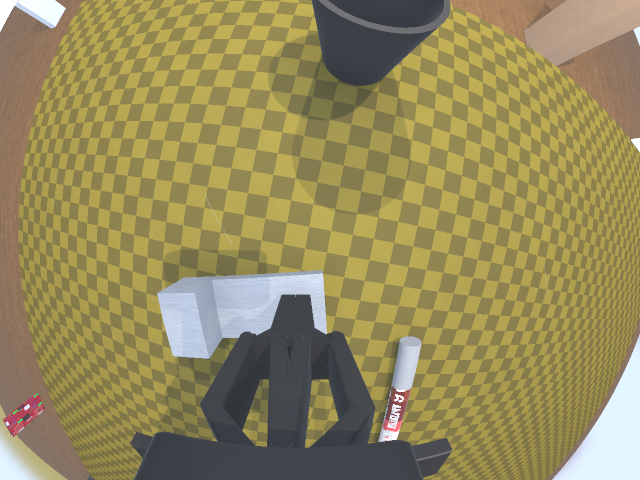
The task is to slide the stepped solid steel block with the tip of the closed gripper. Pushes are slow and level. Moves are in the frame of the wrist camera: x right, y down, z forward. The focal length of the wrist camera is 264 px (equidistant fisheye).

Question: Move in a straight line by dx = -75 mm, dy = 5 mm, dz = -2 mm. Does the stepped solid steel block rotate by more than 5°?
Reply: No
